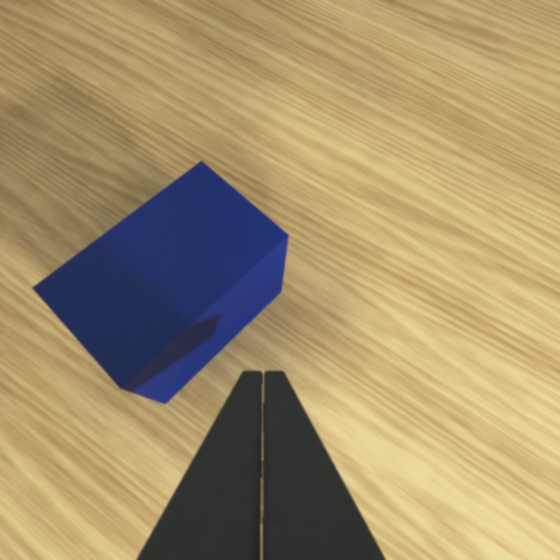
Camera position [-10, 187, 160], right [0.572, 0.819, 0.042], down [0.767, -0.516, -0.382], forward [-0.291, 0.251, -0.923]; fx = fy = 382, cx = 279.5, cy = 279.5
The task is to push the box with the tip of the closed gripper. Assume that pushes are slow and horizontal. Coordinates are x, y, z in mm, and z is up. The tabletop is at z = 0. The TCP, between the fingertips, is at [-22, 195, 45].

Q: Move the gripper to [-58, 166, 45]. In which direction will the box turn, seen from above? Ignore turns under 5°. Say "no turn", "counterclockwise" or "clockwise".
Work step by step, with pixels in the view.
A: The push goes from [263, 386] to [115, 341].
In the view, it goes mostly left.
The center of mass is at [182, 290]. Projected to the push's height, it's at [170, 269].
The push's line passes below the center of mass.
Pushing left, below the center of mass, turns it clockwise.
Answer: clockwise
